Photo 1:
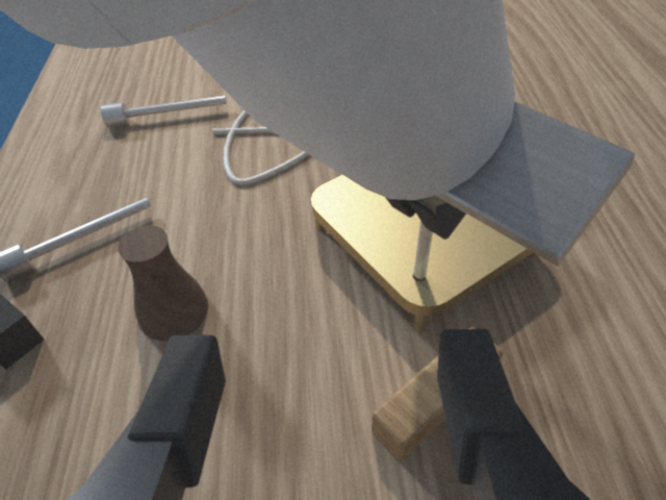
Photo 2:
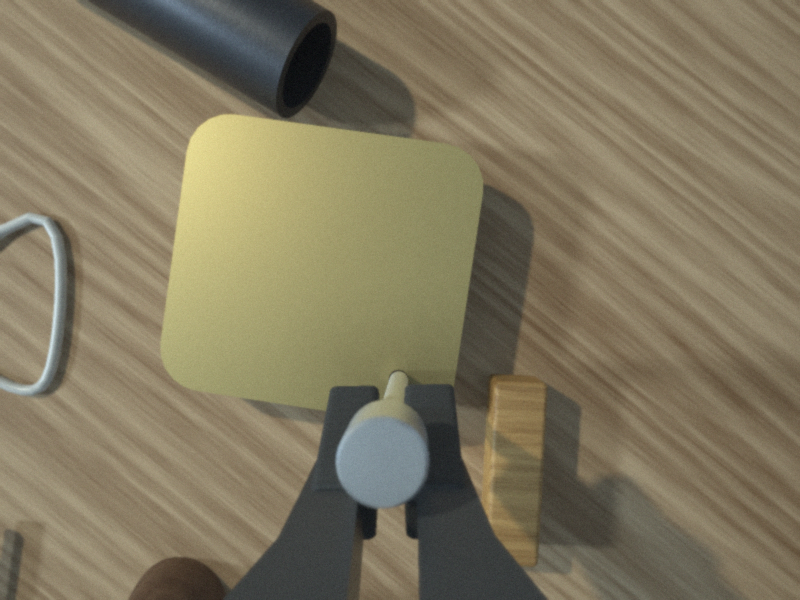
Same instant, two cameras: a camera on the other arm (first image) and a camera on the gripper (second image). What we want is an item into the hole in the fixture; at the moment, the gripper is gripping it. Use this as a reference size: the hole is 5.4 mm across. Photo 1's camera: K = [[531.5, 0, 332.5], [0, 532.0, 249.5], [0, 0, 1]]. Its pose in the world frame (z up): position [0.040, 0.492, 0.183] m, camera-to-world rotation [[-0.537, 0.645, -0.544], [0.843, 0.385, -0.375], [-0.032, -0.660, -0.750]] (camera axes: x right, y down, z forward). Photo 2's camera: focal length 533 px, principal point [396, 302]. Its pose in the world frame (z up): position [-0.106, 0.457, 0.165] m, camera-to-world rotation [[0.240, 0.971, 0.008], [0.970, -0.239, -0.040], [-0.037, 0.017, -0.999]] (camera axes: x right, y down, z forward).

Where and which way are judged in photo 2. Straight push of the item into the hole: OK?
Yes. It's lined up and straight, so push it straight in.
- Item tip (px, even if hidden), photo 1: [419, 274]
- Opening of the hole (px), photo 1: [419, 276]
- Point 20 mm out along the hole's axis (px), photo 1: [424, 242]
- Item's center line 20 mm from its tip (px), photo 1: [424, 239]
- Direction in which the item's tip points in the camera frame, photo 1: [0.03, 0.66, 0.75]
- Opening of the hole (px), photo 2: [398, 379]
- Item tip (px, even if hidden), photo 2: [398, 380]
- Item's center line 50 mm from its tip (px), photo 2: [389, 426]
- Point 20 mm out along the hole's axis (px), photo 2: [395, 393]
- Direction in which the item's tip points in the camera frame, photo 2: [0.04, -0.02, 1.00]
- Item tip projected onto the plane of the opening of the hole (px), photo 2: [399, 379]
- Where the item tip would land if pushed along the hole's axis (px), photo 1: [419, 276]
